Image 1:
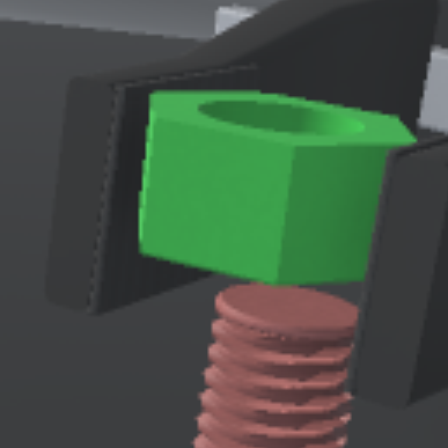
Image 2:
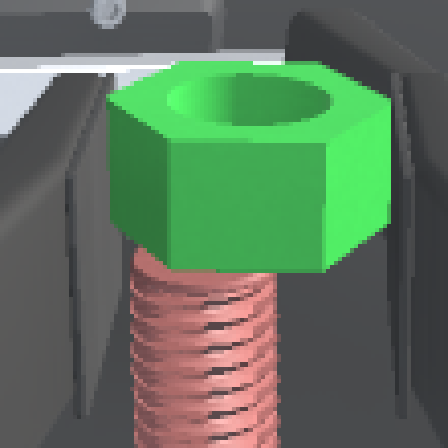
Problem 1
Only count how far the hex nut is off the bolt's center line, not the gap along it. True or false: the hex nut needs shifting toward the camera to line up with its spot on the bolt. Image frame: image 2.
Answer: False
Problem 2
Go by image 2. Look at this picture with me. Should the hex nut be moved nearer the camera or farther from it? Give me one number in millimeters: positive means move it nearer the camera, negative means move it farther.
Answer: -1 mm
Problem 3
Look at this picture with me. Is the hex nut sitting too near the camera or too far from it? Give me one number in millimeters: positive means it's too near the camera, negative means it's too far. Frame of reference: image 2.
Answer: +1 mm
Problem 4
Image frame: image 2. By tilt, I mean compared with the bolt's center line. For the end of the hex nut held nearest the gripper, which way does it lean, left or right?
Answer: right
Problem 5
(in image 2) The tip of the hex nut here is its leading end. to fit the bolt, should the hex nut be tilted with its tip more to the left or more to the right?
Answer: right
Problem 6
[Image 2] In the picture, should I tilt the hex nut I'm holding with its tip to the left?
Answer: No
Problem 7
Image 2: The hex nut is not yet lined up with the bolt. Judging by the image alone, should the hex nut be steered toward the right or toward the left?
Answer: Toward the left
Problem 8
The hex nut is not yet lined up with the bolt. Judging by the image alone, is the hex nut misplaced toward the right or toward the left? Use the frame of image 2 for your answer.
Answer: Toward the right
